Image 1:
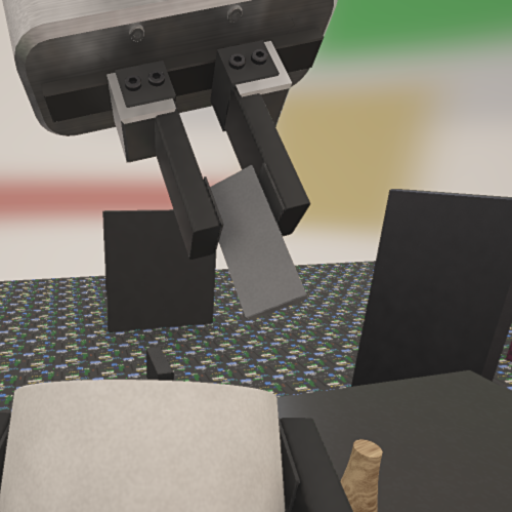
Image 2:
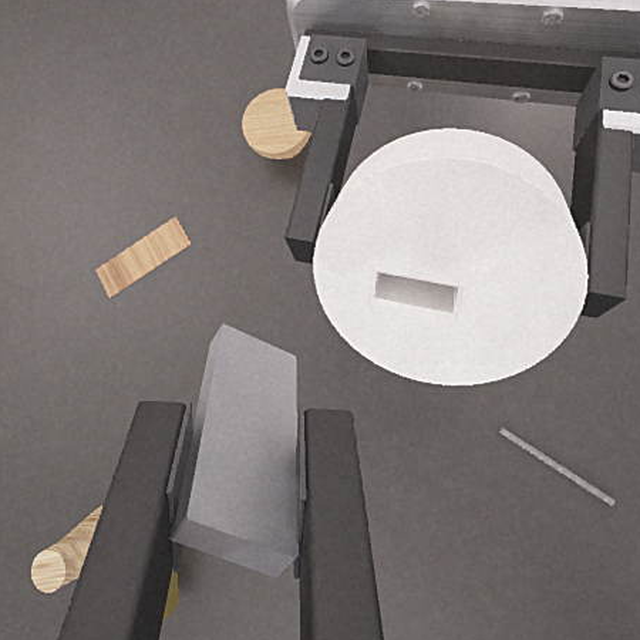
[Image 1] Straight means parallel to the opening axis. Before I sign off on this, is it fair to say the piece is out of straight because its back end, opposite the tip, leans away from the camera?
No

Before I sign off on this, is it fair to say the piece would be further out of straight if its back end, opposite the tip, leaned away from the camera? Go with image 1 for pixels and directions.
No

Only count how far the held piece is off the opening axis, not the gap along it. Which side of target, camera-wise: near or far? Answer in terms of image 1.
Far.

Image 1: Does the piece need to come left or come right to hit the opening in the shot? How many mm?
Left, 31.0 mm

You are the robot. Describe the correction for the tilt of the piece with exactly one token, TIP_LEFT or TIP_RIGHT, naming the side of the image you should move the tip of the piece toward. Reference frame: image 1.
TIP_LEFT
